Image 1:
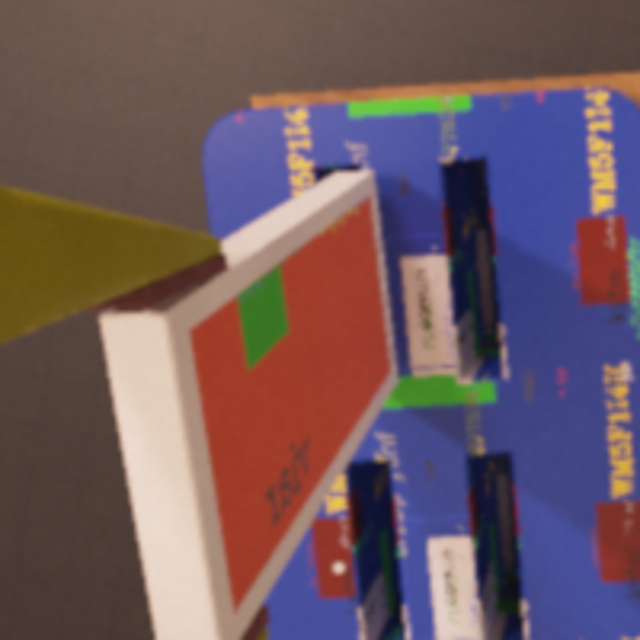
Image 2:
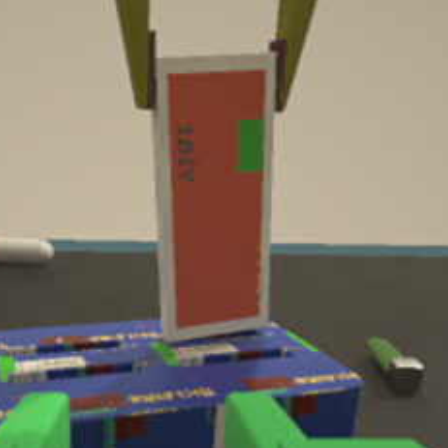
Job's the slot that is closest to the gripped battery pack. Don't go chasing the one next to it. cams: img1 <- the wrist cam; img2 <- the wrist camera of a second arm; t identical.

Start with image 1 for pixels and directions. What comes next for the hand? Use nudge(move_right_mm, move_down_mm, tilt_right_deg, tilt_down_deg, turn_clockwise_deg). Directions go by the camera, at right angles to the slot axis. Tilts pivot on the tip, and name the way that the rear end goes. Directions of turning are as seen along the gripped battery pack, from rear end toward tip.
nudge(-4.7, 0.5, 0, -4, 0)
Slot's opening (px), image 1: [348, 279]
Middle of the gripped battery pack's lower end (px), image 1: [368, 279]
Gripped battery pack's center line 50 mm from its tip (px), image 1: [290, 362]
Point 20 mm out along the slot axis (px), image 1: [319, 298]
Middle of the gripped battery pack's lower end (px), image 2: [215, 331]
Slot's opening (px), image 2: [209, 335]
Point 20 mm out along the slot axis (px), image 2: [212, 286]
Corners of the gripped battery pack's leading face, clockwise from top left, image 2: [161, 337], [259, 321], [267, 326], [167, 343]
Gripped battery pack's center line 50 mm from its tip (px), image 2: [214, 200]
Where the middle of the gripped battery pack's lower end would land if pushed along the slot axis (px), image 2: [214, 339]
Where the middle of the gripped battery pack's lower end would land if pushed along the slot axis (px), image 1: [371, 276]

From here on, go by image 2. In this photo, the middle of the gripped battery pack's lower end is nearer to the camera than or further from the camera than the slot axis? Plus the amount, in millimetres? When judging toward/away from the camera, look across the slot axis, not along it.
Nearer, 4.2 mm

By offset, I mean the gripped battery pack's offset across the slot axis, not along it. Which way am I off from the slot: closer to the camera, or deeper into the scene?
Closer to the camera.
